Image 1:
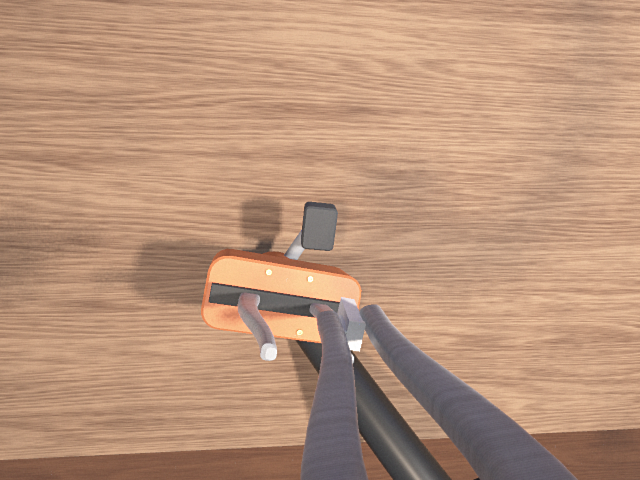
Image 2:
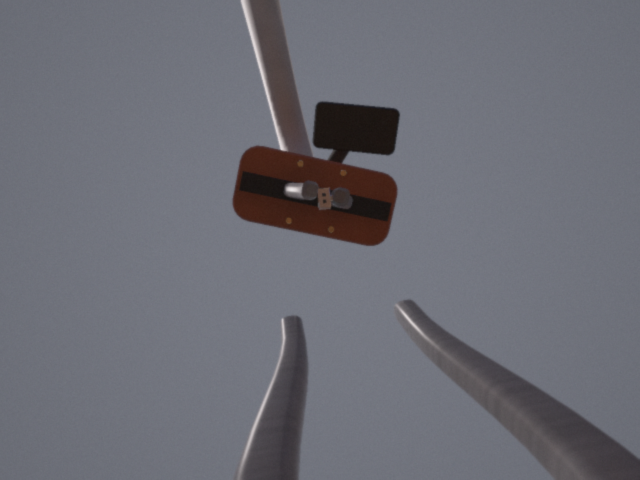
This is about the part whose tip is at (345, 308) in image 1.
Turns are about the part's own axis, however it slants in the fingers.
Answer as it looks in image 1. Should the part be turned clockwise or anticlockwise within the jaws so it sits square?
anticlockwise
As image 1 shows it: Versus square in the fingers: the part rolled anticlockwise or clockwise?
clockwise
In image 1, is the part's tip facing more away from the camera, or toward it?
away
